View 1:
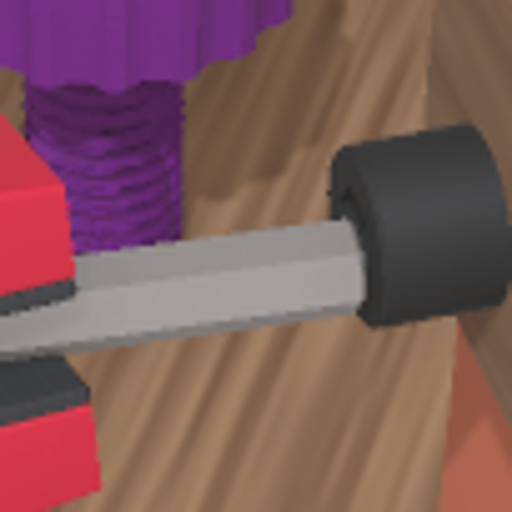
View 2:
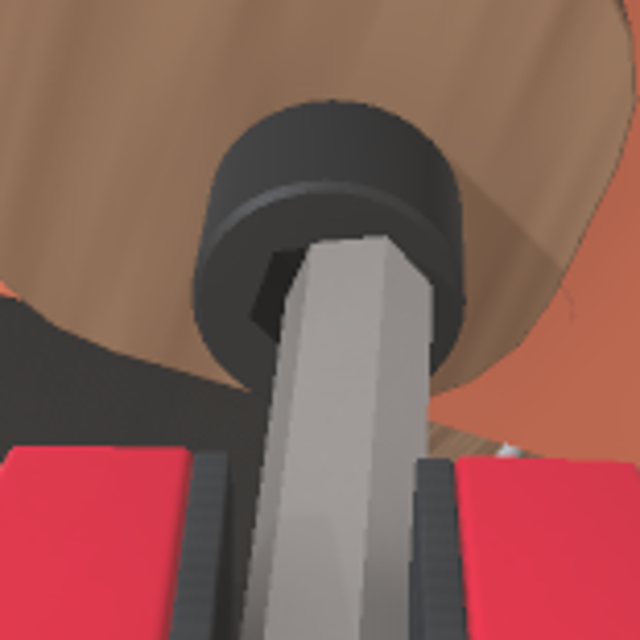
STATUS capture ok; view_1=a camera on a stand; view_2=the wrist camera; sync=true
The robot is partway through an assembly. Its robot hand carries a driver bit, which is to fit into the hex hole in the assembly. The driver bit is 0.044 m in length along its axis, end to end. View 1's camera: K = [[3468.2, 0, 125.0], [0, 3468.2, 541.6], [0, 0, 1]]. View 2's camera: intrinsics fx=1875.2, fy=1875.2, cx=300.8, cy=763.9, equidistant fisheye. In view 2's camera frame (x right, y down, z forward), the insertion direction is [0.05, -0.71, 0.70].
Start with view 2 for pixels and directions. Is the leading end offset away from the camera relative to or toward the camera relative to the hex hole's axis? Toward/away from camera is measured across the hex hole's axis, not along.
Toward

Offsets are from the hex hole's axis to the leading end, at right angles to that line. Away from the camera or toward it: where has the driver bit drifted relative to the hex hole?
Toward it

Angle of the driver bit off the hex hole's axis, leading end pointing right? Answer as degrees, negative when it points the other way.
1

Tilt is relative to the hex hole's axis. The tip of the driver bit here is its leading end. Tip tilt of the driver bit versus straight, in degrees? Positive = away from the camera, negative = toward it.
-4°

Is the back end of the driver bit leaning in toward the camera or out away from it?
away

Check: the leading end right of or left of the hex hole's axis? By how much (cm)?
0.15 cm right

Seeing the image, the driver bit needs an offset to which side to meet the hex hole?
The left

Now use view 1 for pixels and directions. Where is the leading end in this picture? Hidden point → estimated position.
(356, 265)

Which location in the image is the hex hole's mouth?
(354, 238)

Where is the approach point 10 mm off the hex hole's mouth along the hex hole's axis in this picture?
(222, 263)

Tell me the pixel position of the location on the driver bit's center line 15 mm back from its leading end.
(154, 293)

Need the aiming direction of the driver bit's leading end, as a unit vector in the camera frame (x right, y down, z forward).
[0.98, -0.15, 0.13]

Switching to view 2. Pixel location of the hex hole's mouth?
(328, 305)

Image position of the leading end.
(359, 287)

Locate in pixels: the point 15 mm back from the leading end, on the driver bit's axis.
(342, 485)

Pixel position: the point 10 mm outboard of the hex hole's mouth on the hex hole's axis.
(319, 419)

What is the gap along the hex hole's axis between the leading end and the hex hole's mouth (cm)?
0.04

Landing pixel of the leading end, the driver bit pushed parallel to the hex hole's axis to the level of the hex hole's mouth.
(359, 283)

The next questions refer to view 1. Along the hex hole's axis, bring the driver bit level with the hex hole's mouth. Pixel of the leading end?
(361, 265)

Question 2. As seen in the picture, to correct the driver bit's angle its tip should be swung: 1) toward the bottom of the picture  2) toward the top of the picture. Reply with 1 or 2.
2

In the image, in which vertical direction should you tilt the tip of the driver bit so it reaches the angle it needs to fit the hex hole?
Up

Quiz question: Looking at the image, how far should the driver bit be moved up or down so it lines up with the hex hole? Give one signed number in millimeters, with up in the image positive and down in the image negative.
+1.9 mm

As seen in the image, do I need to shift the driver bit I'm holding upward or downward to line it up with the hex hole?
upward
